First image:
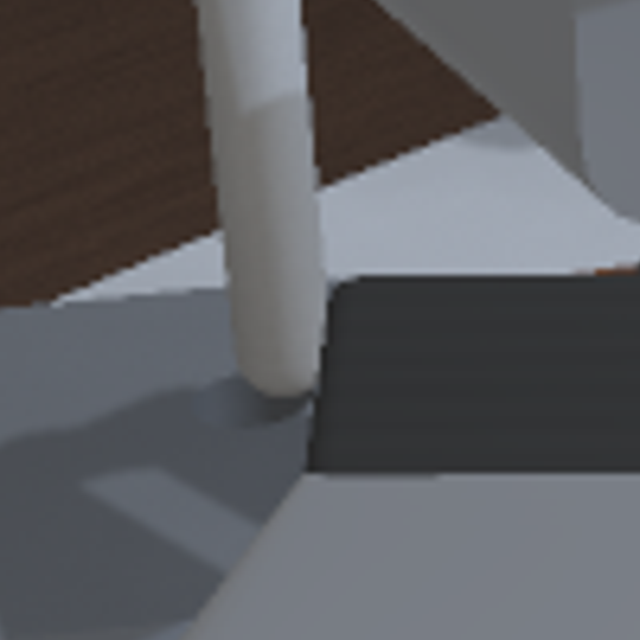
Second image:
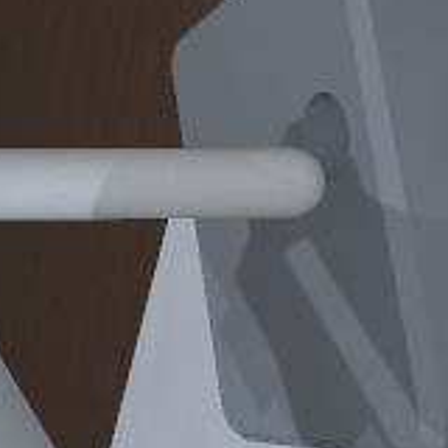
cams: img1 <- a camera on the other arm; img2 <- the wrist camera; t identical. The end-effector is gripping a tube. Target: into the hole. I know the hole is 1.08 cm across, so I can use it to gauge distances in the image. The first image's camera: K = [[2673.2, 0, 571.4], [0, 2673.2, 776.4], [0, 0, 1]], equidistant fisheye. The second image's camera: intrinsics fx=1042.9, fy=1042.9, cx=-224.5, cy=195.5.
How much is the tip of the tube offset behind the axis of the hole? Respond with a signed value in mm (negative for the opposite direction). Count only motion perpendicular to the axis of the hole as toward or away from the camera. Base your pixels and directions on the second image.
-4
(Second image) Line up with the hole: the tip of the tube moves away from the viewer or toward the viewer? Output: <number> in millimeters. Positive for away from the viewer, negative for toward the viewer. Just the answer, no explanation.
+4
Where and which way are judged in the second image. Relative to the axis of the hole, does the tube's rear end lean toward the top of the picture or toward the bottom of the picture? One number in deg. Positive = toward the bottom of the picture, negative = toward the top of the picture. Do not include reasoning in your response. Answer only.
-4
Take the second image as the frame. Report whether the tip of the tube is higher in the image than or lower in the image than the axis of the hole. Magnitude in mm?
lower, 5 mm
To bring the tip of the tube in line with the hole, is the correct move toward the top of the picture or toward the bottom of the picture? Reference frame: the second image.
up
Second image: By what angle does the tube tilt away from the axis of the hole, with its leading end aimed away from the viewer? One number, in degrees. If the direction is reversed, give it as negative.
-1
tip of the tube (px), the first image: [288, 392]
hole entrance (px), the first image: [252, 398]
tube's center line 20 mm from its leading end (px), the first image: [264, 168]
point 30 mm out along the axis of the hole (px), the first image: [214, 76]
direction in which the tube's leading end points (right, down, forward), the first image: [0.05, 0.85, 0.52]
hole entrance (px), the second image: [324, 136]
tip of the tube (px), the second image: [320, 182]
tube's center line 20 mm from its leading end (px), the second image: [147, 183]
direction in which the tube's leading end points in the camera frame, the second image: [1.00, -0.01, 0.00]
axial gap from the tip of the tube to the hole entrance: 3 mm
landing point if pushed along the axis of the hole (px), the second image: [348, 180]
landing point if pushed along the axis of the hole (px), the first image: [291, 426]
